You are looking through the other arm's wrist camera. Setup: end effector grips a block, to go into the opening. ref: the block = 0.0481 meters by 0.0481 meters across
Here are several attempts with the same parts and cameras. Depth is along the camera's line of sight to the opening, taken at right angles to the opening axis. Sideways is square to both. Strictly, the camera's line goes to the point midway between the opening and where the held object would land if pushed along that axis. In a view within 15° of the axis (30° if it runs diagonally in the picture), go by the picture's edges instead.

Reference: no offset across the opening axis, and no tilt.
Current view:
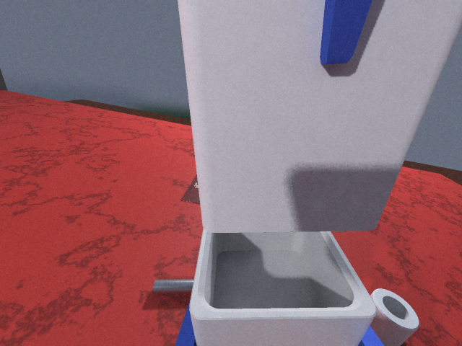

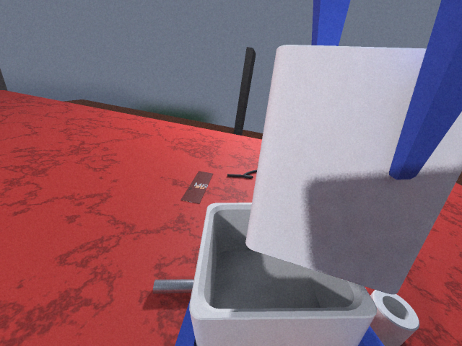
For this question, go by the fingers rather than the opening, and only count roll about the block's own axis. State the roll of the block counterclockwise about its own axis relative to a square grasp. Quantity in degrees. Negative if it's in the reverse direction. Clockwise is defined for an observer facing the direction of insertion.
-20
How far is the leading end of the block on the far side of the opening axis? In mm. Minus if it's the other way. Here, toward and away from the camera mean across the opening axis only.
7.3
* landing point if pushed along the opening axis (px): x=309, y=240
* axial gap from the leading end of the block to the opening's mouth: 5.7 mm

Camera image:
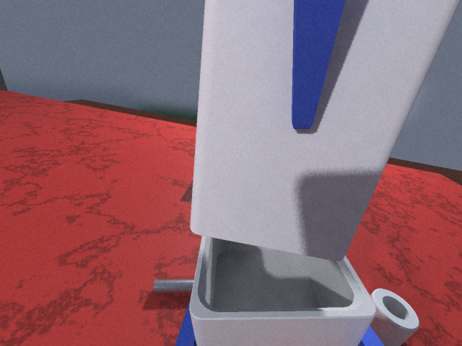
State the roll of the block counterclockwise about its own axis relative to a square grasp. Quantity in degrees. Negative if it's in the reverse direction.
2
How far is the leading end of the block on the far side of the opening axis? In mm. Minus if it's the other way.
1.5
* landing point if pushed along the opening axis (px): x=260, y=238
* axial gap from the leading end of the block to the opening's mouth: 17.5 mm

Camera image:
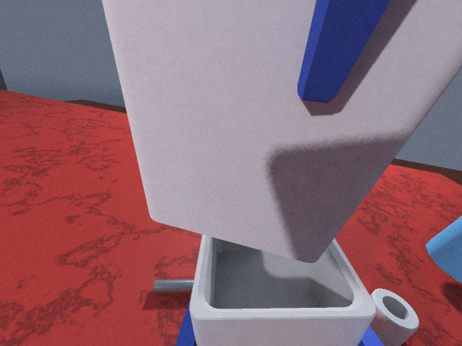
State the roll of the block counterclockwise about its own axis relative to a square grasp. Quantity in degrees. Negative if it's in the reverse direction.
-13
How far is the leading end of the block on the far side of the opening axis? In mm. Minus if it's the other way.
-3.9
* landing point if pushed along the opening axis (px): x=243, y=246
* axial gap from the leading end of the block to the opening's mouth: 30.8 mm

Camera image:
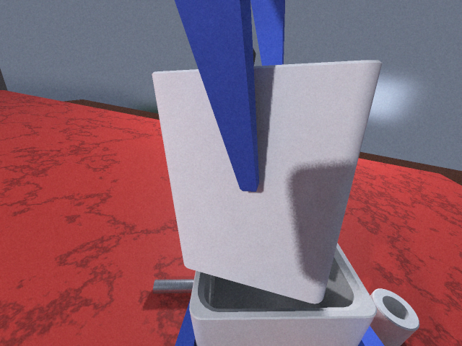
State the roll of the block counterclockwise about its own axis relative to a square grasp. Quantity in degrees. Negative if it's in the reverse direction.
0
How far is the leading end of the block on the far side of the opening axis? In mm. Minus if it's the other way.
-1.1
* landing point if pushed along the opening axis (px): x=258, y=242
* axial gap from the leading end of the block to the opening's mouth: 4.0 mm

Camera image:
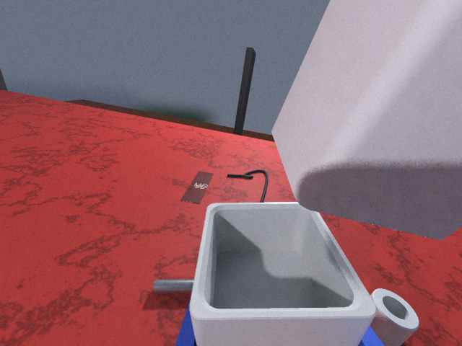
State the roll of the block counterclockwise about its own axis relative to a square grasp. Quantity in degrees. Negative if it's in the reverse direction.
17
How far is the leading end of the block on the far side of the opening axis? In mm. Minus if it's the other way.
10.2
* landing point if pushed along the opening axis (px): x=322, y=240
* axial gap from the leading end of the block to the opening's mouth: 33.0 mm

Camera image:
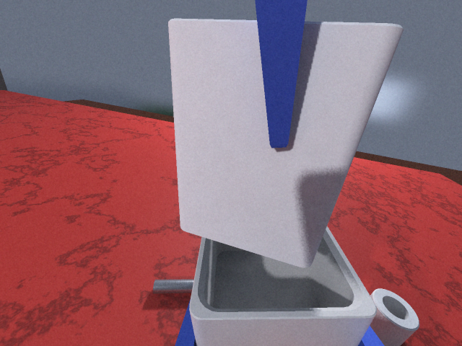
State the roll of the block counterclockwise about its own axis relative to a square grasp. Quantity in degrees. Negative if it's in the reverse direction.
-10
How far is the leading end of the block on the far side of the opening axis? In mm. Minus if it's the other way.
6.2
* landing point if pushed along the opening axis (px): x=252, y=230
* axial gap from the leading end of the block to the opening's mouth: 12.8 mm

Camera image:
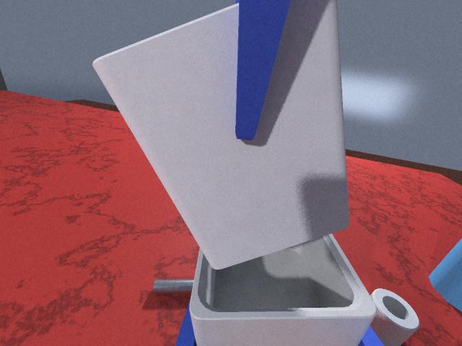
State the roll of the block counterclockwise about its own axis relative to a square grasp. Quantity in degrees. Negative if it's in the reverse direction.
6
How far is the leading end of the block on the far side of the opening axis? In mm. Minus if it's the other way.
4.5
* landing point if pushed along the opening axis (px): x=260, y=233
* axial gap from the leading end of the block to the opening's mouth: 16.0 mm
